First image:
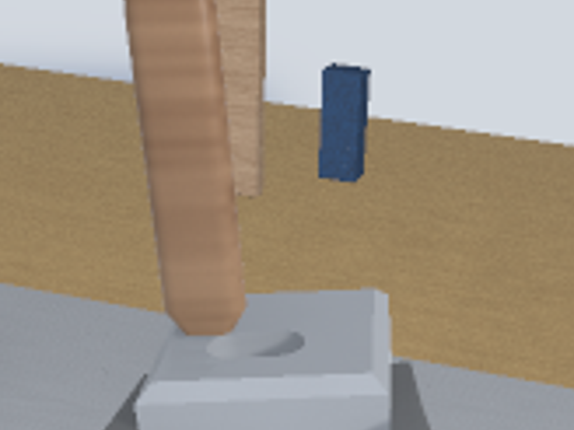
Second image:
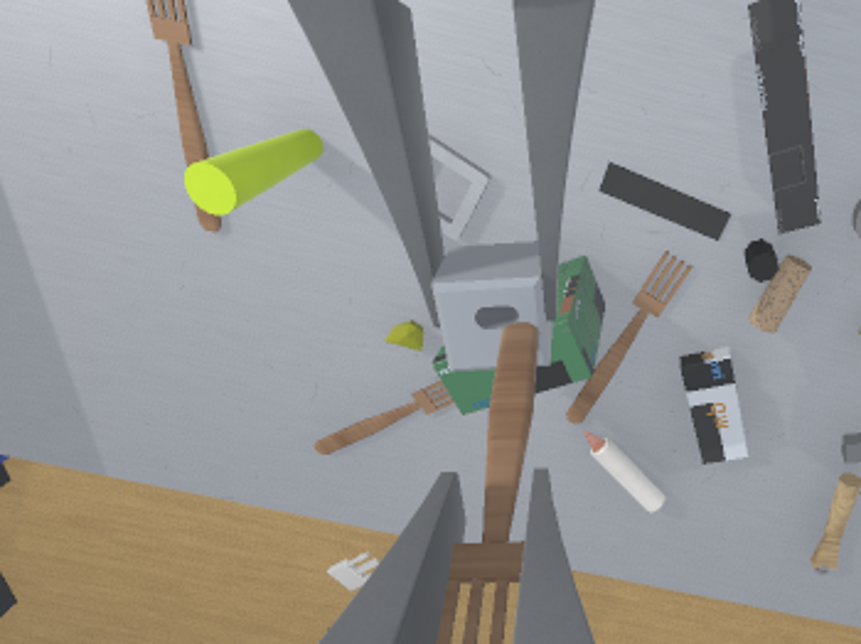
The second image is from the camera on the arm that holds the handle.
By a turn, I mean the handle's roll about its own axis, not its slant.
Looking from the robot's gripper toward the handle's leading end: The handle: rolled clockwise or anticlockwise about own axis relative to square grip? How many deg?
0.0°
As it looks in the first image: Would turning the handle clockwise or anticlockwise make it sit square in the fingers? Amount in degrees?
0.0°
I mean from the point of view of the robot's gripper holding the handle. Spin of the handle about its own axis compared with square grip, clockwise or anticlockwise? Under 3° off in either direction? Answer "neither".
neither
